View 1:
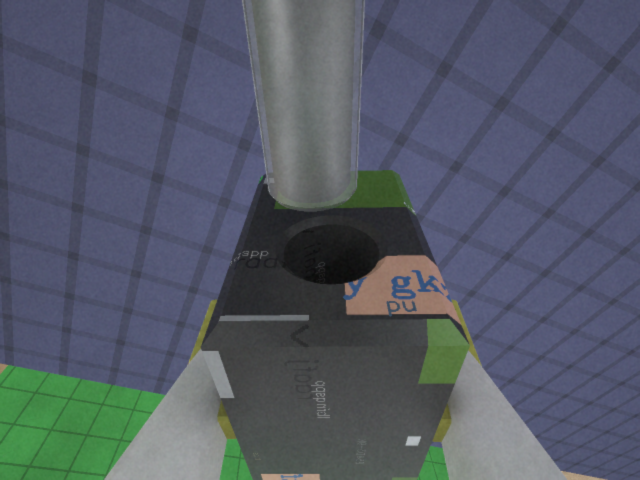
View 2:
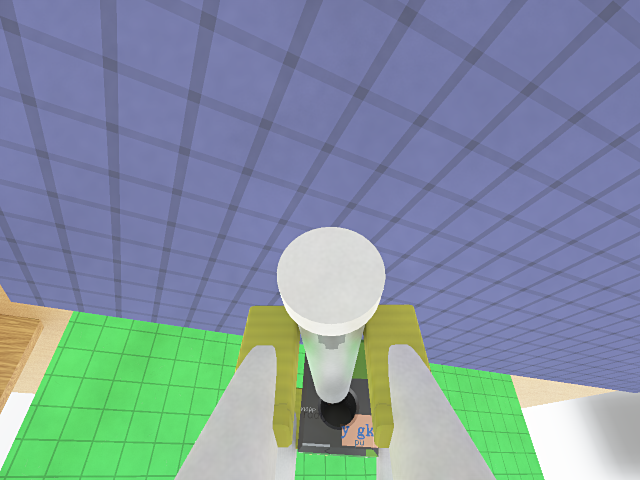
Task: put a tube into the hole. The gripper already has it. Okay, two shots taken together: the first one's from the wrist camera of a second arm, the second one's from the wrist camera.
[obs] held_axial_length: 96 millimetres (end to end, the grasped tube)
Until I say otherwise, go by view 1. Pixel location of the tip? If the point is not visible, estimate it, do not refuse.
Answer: [312, 190]
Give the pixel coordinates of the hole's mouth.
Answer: [331, 245]
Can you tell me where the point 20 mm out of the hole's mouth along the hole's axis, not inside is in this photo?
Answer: [329, 102]
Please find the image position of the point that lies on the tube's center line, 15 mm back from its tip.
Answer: [307, 85]
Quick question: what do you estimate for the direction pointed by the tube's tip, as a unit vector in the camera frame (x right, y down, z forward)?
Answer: [0.03, 0.79, 0.61]
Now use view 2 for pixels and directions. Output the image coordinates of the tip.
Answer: [332, 384]
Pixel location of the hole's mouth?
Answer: [338, 406]
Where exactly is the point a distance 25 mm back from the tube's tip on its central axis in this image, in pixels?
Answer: [332, 371]
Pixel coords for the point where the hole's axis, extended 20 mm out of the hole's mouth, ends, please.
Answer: [339, 397]
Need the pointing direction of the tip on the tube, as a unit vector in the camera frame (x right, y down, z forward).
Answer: [0.03, 0.54, 0.84]
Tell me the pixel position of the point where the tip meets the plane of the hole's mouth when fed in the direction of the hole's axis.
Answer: [332, 387]
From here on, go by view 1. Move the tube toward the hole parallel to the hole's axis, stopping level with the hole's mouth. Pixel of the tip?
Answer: [314, 220]
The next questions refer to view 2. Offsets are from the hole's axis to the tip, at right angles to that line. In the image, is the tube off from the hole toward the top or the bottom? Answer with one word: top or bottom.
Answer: top
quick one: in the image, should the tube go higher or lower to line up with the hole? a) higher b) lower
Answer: b
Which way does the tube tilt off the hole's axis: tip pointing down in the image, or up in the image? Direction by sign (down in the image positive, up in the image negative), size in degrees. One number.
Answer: -1
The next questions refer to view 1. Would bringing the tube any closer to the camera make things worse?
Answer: No
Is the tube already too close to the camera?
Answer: No
